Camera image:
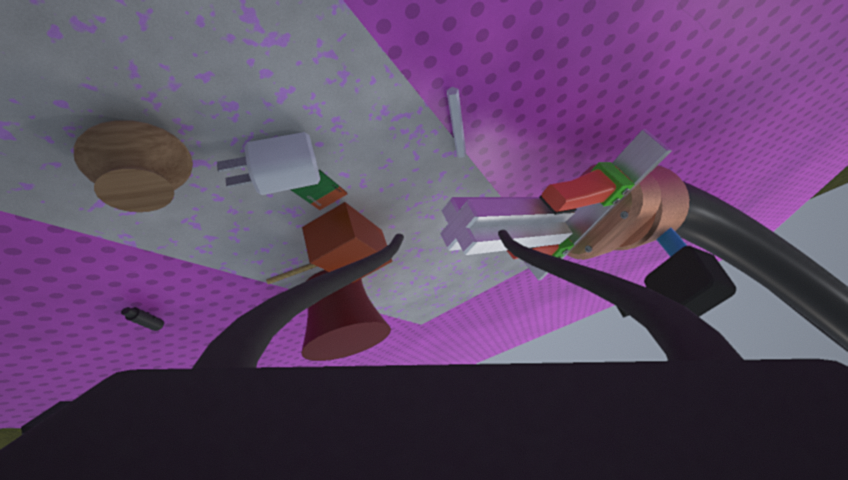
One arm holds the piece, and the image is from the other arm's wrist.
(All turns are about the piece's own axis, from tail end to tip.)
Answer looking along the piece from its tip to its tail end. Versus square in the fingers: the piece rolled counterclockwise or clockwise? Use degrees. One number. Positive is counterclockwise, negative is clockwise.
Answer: -6

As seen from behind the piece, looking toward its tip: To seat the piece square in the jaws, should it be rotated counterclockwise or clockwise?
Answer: Clockwise
